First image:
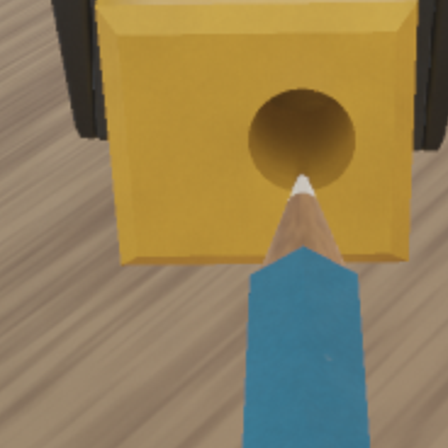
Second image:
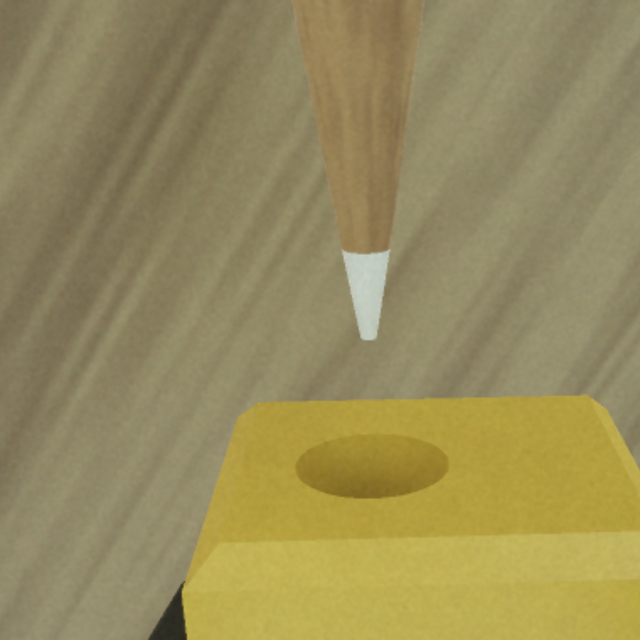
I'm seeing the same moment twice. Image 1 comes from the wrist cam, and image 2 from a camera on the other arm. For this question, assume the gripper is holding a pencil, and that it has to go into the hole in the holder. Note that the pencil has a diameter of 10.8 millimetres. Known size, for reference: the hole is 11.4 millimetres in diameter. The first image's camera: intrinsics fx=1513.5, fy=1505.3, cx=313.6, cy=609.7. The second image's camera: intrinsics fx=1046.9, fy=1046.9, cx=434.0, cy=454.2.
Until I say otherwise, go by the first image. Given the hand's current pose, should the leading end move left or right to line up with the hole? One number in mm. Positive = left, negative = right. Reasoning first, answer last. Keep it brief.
Leading end at (302, 180), hole at (301, 141)
Gap along the axis ≈ 9.7 mm
Pushed straight in, it lands at (301, 141)
Its miss has a component of 0.0 px left
Scale that way ≈ 9.47 px/mm
Offset = 0.0 / 9.47 = 0.0 mm
=> 0.0
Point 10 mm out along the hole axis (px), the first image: (302, 181)
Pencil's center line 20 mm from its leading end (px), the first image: (303, 274)
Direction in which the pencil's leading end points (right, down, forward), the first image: [-0.01, -0.65, 0.76]
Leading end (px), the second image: (368, 337)
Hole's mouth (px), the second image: (372, 464)
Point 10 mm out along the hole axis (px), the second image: (368, 334)
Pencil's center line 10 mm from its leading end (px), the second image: (364, 192)
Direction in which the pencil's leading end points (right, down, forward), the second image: [0.00, 0.91, 0.41]
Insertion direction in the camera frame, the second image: [0.00, 0.91, 0.41]
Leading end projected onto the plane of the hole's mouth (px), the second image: (372, 464)
